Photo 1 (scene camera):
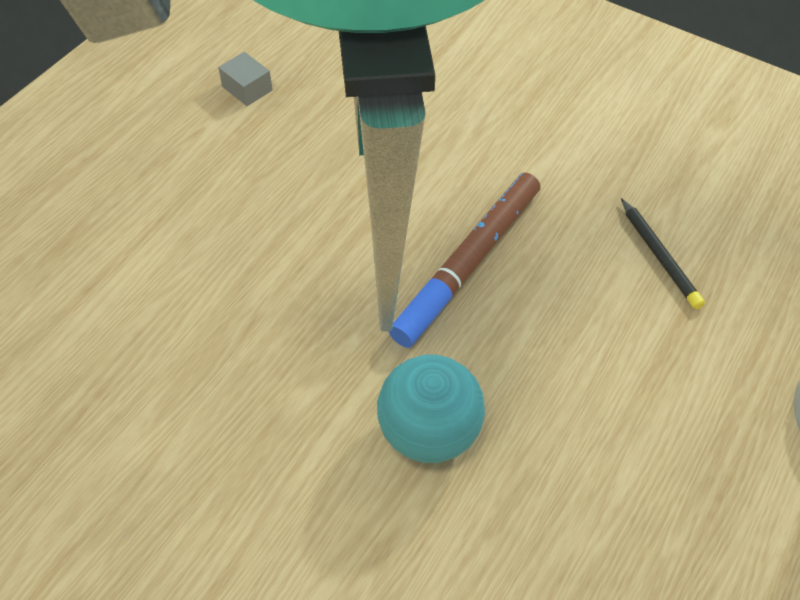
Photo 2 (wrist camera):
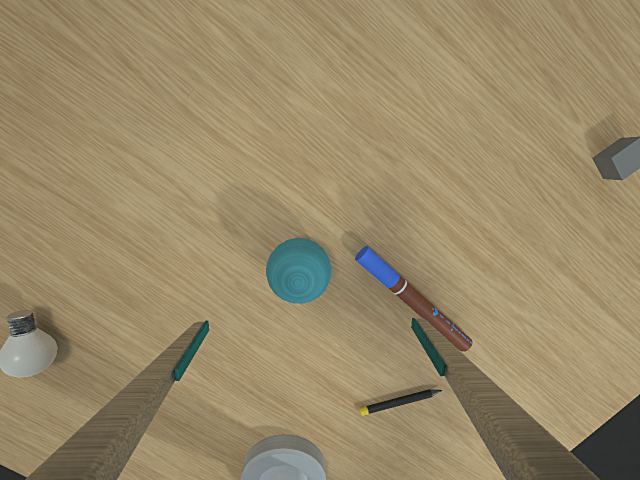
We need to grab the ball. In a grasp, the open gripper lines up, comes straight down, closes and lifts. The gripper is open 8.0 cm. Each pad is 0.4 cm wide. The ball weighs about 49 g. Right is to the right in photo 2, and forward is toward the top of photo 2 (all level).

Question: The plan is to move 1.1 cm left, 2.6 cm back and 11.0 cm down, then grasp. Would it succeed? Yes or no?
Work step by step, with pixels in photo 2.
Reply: Open fingertips: (243, 280) and (349, 279)
Their height above the table: 4.8 cm
Way in: clear.
The fingers overlap it by 0.5 cm from their tips.
They meet a corner or a slope.
That's too steep for friction to hold.
Answer: No

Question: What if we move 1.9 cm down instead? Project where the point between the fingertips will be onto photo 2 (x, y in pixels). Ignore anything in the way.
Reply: (311, 302)

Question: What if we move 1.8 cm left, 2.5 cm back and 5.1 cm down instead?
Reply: (280, 318)
